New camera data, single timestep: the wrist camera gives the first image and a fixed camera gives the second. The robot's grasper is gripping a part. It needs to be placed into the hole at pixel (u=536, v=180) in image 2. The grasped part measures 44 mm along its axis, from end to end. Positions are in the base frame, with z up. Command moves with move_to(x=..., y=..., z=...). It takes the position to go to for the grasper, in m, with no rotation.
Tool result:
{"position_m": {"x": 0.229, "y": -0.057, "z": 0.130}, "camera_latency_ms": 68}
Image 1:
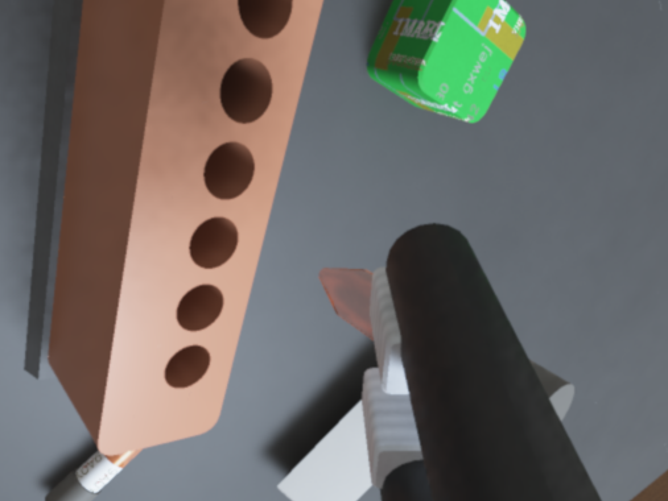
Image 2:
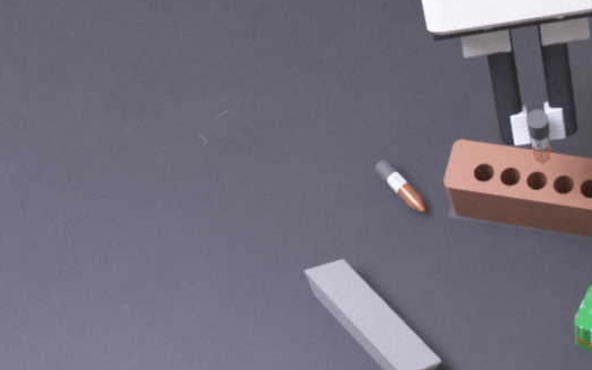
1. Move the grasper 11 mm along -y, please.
move_to(x=0.229, y=-0.068, z=0.130)

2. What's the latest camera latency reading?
68 ms
